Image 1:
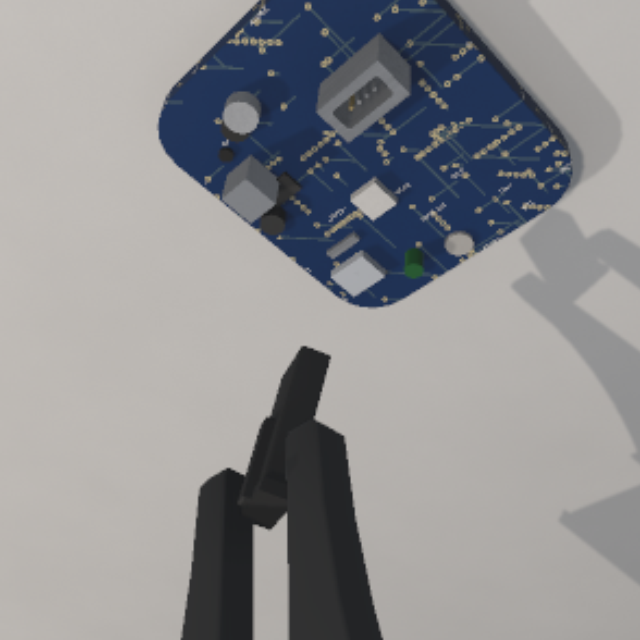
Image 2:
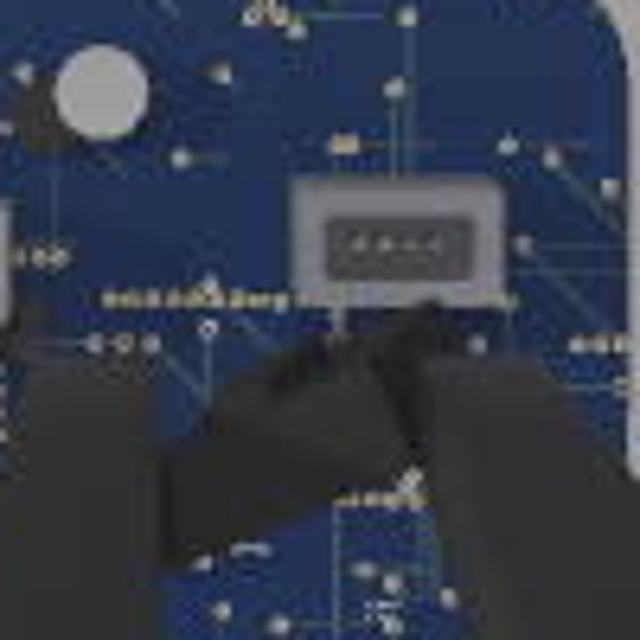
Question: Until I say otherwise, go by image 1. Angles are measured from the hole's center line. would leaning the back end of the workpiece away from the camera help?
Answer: no

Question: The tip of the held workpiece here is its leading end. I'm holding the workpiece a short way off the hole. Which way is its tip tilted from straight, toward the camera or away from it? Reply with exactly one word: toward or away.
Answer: toward

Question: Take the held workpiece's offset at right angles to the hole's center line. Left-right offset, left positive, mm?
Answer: 5.3 mm

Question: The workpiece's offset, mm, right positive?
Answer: -5.3 mm

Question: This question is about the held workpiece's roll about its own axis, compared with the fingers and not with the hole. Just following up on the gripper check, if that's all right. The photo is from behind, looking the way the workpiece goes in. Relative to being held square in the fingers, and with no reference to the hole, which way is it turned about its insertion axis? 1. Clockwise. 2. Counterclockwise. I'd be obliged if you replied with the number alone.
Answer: 2

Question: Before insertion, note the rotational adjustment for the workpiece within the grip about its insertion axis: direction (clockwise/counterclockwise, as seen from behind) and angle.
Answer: Clockwise, 26°

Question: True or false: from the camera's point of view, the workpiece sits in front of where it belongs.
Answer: False

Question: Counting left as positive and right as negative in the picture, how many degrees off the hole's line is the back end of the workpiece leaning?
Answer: 8°

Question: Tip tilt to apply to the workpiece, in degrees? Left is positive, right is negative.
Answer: +8°

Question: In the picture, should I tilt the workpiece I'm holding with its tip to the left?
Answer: Yes

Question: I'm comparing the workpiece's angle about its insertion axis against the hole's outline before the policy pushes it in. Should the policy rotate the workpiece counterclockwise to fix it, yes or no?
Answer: No.

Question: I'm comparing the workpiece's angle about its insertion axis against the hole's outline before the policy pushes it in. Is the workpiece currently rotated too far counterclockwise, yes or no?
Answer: Yes.
